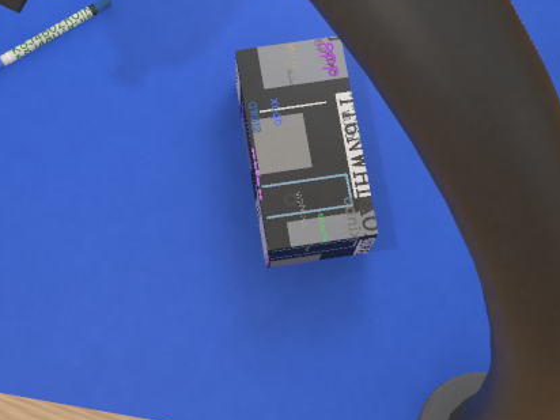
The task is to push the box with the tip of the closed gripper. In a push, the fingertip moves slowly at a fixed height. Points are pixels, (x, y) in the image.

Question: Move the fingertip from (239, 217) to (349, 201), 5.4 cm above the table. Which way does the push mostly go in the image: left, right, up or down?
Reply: right

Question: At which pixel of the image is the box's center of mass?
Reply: (302, 153)

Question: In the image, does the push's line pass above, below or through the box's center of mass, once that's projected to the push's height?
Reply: Below it

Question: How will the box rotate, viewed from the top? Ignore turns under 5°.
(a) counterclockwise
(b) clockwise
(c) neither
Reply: a
